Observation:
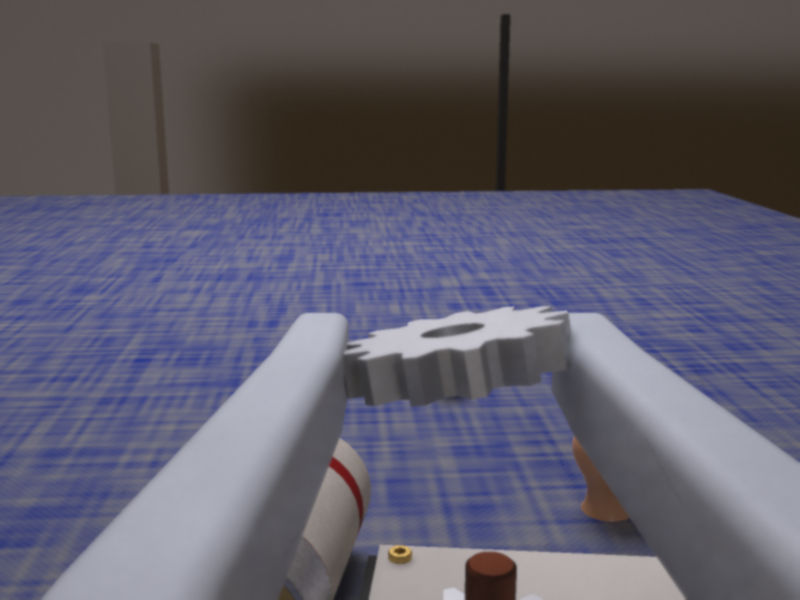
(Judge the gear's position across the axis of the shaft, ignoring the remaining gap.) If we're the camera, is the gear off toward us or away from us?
toward us
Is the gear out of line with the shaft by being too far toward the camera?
Yes
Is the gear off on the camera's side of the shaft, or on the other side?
the camera's side
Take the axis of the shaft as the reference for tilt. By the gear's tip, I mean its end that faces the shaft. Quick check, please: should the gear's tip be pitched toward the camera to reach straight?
No
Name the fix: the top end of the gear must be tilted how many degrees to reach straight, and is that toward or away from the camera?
7 degrees toward the camera
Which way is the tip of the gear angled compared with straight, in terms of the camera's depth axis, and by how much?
Toward the camera, 7°
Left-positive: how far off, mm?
6 mm
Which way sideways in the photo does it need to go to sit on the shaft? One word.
right
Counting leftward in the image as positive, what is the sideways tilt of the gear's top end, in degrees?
11°
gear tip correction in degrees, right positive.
-11
